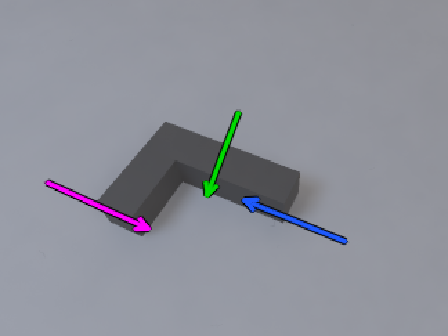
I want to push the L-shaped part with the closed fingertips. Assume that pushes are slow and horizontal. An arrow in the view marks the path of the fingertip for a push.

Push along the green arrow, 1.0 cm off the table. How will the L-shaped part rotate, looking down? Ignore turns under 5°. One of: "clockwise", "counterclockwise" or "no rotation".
clockwise
